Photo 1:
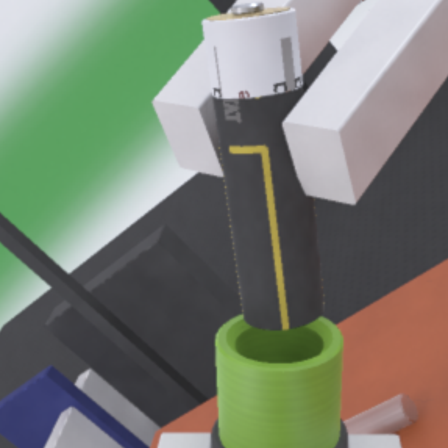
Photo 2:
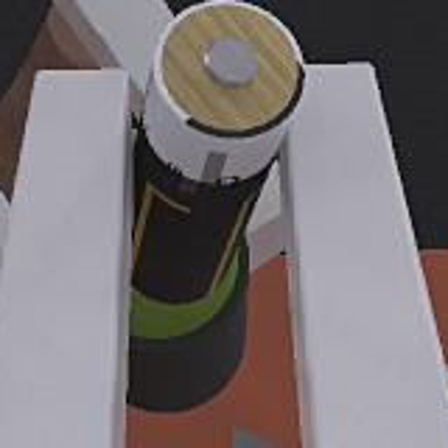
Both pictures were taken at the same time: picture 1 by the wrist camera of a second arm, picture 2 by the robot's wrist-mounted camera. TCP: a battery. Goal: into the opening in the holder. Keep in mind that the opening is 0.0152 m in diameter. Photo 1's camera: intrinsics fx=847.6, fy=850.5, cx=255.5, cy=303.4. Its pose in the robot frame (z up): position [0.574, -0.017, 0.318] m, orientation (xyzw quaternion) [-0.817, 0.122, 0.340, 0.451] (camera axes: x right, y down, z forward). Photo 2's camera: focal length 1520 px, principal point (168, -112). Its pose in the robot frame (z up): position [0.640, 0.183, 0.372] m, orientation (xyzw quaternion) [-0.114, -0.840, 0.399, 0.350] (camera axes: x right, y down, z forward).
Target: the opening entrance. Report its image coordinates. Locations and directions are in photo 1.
(279, 336)
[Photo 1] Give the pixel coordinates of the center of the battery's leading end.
(284, 314)
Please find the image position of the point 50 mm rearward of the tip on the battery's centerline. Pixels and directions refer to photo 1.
(248, 13)
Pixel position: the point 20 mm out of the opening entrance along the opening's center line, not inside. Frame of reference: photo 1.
(279, 224)
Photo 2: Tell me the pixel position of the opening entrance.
(152, 206)
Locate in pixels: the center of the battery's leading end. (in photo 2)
(173, 247)
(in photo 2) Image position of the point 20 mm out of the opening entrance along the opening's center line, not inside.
(145, 142)
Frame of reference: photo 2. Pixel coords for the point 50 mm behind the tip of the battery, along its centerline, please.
(229, 65)
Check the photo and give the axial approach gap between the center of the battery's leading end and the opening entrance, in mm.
1 mm
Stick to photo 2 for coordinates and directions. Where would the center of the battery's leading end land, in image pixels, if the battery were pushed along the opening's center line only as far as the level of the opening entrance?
(173, 249)
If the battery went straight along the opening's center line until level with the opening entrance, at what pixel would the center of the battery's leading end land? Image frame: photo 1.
(284, 319)
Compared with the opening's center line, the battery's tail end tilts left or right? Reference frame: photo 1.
left
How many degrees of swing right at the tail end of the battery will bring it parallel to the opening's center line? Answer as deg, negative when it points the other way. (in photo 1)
6.4
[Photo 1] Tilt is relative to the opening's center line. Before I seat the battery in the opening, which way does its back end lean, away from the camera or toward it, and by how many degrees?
Away from the camera, by 4.1 degrees.
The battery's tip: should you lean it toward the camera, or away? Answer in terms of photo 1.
away
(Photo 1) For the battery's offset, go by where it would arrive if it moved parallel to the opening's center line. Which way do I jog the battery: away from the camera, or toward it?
toward
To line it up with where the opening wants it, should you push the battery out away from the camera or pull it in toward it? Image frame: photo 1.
Pull in
